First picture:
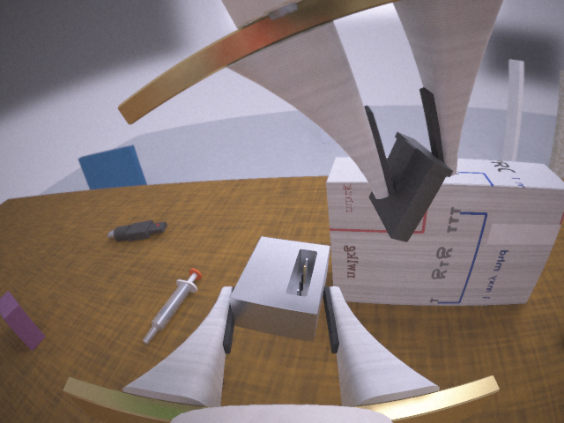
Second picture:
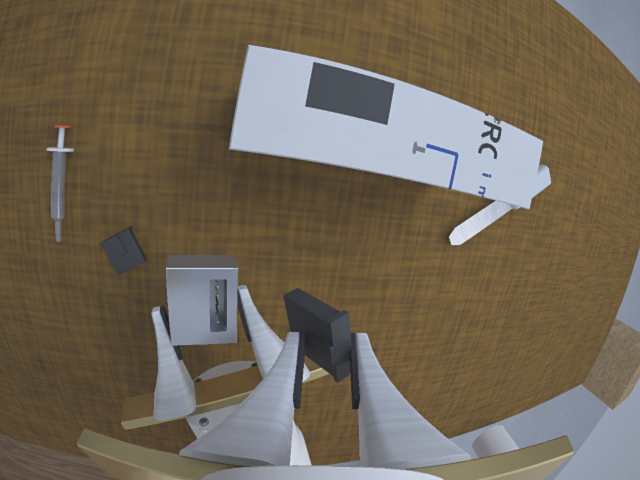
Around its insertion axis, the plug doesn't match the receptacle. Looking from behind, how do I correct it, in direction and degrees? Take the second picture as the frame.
Clockwise by 15°

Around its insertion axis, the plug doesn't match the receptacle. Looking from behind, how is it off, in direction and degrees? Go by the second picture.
Counter-clockwise by 15°

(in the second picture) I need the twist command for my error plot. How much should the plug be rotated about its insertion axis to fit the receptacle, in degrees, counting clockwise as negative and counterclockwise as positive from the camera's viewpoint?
-15°

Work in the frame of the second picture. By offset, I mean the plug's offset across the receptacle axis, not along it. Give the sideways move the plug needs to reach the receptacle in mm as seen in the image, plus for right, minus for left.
-26.2 mm

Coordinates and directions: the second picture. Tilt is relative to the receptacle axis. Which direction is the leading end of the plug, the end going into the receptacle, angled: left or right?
left

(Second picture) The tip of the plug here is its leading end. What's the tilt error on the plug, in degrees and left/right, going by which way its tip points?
17° left

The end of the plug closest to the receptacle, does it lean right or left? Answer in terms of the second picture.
It leans left.

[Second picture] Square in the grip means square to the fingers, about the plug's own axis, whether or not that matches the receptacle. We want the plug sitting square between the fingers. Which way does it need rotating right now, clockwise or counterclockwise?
It needs rotating clockwise, by 9°.
